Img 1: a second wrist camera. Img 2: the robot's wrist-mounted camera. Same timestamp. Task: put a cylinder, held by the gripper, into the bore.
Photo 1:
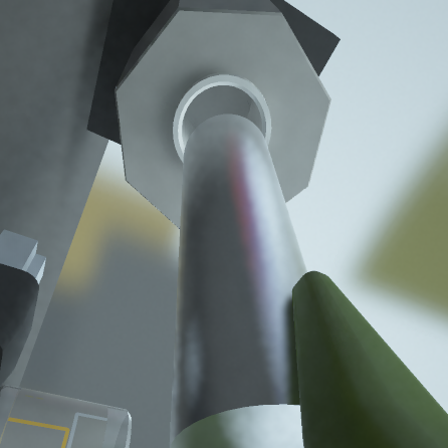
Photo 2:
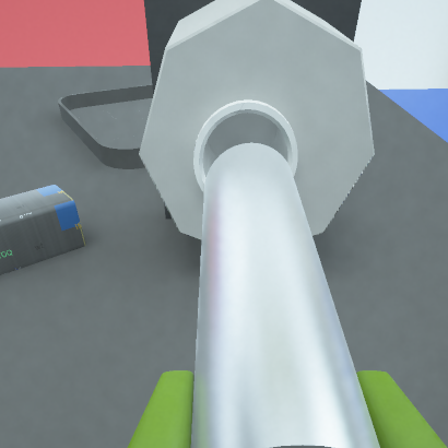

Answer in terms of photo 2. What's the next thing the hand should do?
It's lined up and straight, so guide it straight in.
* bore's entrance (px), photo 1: (222, 133)
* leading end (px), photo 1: (225, 161)
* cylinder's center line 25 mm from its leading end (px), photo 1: (230, 197)
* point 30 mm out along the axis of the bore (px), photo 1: (226, 168)
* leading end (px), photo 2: (248, 191)
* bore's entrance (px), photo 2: (245, 163)
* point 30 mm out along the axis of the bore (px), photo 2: (249, 199)
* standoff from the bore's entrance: 24.6 mm
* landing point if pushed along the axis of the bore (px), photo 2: (245, 163)
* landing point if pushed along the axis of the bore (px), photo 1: (222, 133)
